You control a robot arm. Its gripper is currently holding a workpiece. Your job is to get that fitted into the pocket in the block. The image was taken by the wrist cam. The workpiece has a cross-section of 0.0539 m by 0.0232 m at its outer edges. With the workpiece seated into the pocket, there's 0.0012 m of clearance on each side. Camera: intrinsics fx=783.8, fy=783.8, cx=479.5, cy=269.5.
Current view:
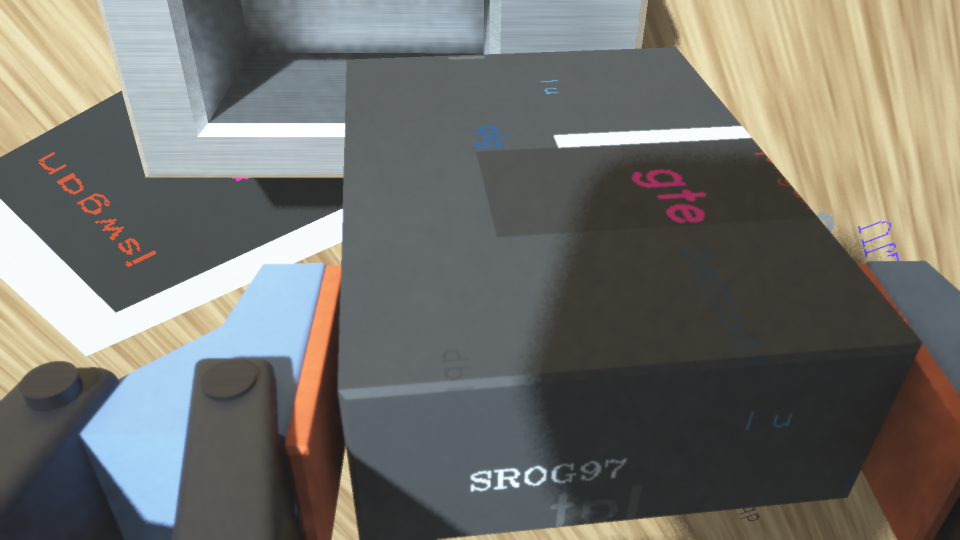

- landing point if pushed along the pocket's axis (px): [506, 71]
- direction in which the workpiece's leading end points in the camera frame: [-0.12, -0.61, 0.79]
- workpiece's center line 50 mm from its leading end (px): [575, 304]
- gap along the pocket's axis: 20.2 mm
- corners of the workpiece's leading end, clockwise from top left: [350, 61], [670, 49], [651, 165], [362, 180]
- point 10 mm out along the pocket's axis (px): [334, 87]

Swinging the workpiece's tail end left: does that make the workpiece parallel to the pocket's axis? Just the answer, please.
yes

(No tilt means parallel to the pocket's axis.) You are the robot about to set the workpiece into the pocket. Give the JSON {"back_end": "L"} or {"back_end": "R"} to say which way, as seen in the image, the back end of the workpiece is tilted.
{"back_end": "R"}
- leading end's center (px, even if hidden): [511, 116]
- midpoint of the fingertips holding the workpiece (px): [590, 320]

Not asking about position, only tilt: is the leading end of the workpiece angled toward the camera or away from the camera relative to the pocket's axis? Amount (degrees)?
toward, 1°

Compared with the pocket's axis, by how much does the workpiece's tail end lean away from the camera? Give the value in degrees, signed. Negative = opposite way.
1

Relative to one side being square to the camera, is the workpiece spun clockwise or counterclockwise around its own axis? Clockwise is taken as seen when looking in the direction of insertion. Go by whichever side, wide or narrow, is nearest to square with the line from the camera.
clockwise
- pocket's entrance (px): [341, 66]

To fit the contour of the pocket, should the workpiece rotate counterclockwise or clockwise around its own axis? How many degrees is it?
0°
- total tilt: 6°
